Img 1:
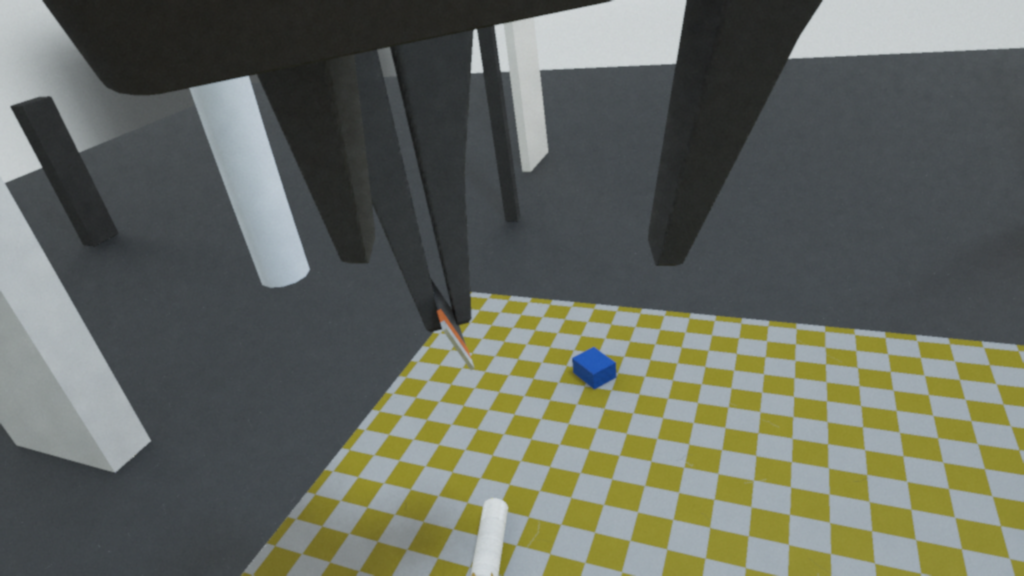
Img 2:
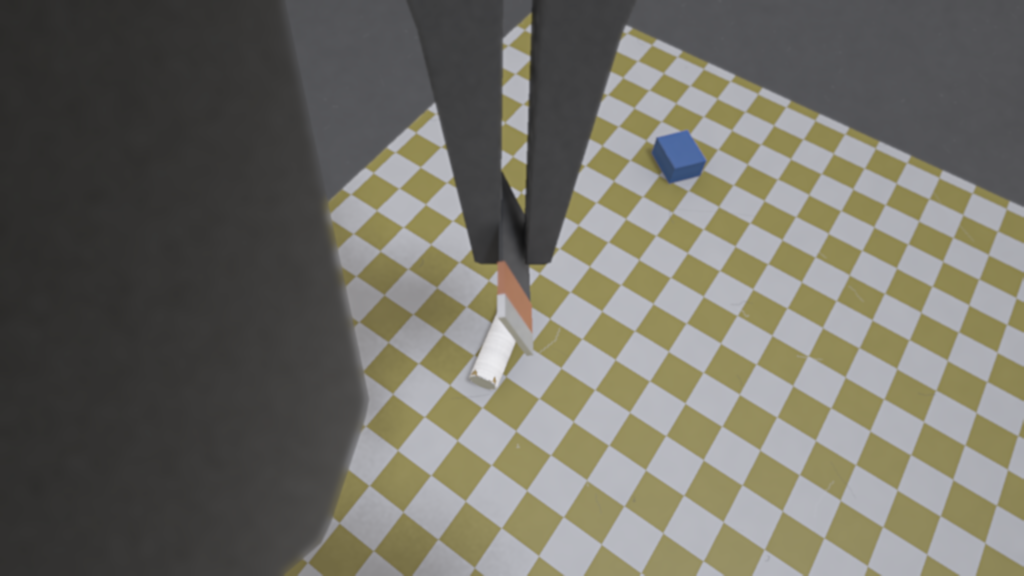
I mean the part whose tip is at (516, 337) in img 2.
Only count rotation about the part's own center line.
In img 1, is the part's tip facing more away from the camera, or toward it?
toward

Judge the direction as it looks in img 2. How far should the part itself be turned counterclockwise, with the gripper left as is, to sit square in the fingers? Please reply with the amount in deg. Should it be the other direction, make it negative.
-18.5

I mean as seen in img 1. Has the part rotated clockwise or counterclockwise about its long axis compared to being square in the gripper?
counterclockwise
